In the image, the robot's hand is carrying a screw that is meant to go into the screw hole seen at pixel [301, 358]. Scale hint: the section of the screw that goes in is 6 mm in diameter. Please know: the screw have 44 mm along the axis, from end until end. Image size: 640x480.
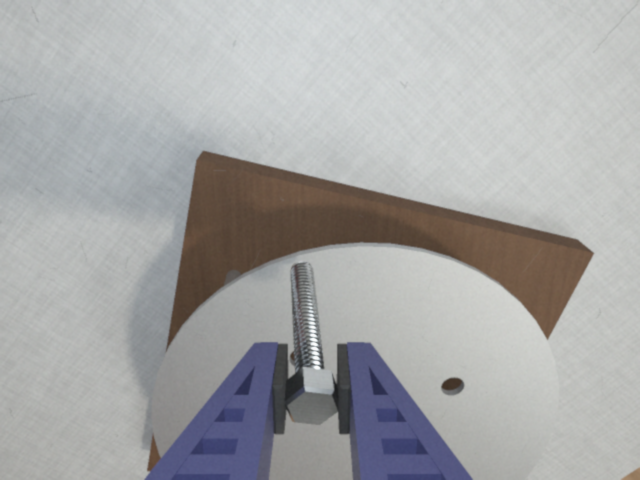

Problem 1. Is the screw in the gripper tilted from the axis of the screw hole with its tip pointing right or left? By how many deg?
Left, 3°

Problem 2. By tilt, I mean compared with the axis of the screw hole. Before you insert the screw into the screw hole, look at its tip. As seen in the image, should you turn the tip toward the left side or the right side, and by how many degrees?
The right side, 3 degrees

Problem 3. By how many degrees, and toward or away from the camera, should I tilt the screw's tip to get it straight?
6 degrees, away from the camera.

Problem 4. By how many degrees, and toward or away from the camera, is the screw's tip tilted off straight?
6 degrees, toward the camera.

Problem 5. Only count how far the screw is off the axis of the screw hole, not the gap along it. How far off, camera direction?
34.3 mm too close to the camera.

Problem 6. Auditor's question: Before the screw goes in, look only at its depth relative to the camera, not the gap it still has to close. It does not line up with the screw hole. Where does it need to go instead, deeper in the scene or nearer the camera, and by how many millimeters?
Deeper in the scene, 34.3 mm

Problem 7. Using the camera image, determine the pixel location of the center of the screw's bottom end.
(301, 269)

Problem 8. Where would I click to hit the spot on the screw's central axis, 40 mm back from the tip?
(311, 390)

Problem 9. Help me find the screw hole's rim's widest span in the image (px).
24 px

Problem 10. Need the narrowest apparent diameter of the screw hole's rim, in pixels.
20 px

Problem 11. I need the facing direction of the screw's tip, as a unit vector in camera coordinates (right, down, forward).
[-0.08, -0.51, 0.86]

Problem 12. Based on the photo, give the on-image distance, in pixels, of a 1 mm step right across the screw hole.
3.3

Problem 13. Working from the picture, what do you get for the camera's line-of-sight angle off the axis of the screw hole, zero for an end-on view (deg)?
38°

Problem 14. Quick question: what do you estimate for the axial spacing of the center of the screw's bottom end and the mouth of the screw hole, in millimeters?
8.1 mm

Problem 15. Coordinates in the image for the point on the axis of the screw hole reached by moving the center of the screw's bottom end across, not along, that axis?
(301, 376)

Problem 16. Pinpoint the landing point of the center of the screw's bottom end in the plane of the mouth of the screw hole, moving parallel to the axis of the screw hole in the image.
(301, 255)
